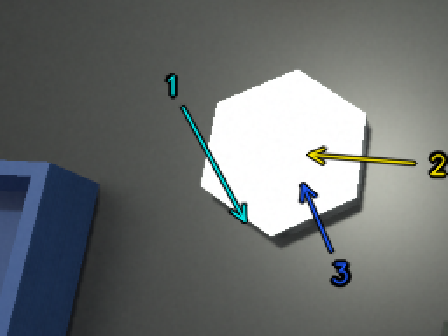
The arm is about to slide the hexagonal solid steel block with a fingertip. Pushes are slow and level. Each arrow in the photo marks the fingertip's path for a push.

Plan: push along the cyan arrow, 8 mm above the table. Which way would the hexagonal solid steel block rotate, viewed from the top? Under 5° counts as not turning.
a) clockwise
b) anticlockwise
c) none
b
